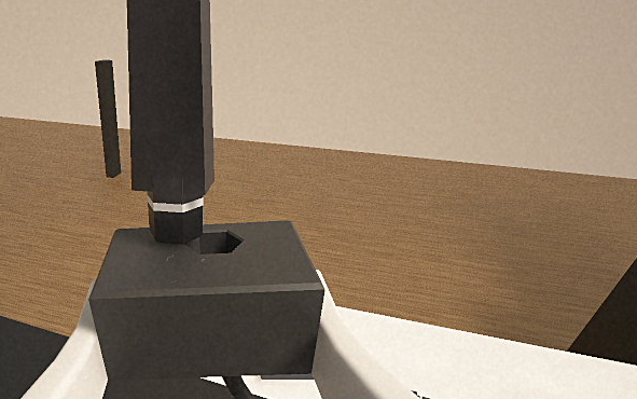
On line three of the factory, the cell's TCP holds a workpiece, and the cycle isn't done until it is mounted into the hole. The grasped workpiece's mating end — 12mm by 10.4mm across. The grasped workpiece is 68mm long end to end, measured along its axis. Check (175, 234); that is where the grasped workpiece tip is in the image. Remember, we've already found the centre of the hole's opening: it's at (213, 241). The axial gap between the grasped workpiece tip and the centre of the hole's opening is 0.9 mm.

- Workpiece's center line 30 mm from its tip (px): (171, 77)
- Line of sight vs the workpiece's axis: 67.6°
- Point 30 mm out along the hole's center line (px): (209, 83)
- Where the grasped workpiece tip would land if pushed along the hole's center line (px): (175, 238)
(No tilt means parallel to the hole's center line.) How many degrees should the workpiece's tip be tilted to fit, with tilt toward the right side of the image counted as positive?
3.0°
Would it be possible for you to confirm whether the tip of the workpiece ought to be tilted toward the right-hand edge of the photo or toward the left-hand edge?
It ought to be tilted toward the right-hand edge.
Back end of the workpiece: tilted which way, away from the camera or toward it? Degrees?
Away from the camera, 2.4°
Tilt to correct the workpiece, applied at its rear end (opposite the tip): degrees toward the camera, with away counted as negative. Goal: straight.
2.4°
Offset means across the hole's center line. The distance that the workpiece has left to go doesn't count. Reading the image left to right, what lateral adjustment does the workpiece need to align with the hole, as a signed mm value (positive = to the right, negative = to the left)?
+8.2 mm
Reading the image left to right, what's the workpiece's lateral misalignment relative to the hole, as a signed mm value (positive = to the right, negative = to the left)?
-8.2 mm
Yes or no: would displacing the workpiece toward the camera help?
Yes
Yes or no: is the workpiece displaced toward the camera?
No
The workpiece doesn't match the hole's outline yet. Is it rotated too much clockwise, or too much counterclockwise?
It's rotated too much clockwise.
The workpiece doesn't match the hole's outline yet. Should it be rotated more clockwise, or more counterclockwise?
It should be rotated more counterclockwise.
